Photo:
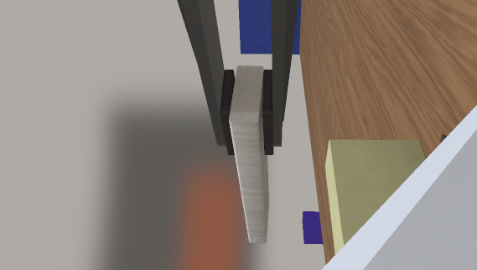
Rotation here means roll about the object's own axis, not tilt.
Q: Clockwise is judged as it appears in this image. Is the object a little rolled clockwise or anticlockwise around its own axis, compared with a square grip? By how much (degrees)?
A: 3° clockwise
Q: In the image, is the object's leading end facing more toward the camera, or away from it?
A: away
